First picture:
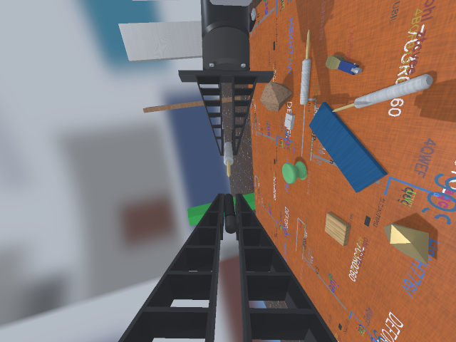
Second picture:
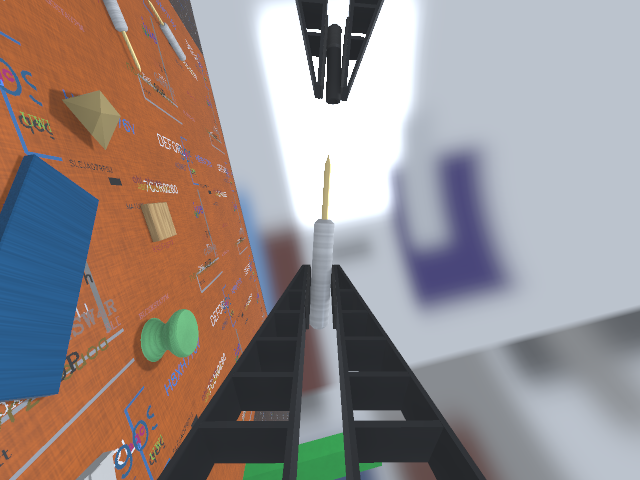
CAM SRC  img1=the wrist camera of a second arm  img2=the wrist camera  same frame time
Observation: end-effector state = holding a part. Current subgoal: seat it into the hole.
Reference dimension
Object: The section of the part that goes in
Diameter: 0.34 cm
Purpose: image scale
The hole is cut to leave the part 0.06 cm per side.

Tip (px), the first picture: [228, 177]
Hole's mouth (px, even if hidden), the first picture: [228, 197]
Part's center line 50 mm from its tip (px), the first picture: [228, 156]
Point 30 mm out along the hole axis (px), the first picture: [226, 178]
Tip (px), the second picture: [328, 155]
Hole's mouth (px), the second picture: [333, 101]
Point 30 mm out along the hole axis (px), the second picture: [332, 162]
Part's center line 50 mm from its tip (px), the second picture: [322, 253]
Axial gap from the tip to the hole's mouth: 27.1 mm
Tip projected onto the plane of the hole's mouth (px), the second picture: [329, 98]
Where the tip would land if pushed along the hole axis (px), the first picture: [230, 193]
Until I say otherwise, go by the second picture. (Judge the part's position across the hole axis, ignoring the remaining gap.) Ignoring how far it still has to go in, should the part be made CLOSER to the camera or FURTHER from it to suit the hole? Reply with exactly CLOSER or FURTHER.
FURTHER
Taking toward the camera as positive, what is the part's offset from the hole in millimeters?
3.3 mm
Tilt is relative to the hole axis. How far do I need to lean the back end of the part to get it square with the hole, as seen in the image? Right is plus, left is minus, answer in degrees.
2.6°
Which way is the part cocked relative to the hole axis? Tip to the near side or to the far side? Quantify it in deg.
Far side, 0.8 degrees
